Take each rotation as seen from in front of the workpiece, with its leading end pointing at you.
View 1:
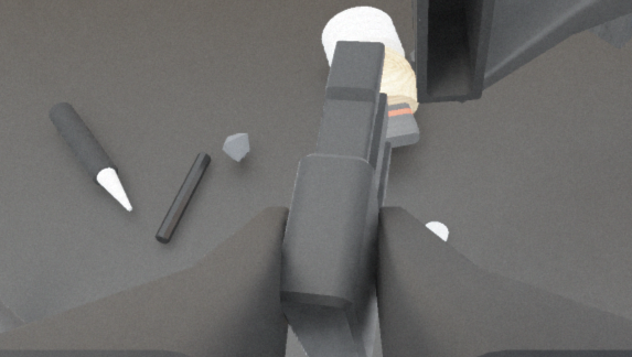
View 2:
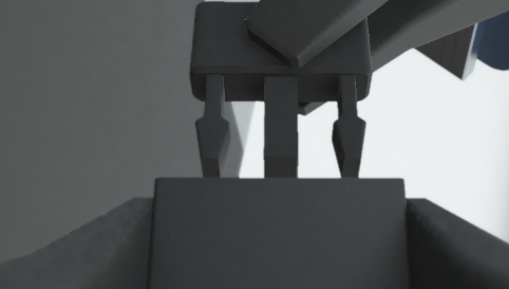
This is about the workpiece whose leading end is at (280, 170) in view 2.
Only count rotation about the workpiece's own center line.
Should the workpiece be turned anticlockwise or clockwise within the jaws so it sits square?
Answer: anticlockwise
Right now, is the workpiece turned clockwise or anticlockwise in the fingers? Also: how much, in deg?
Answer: clockwise, 6 deg
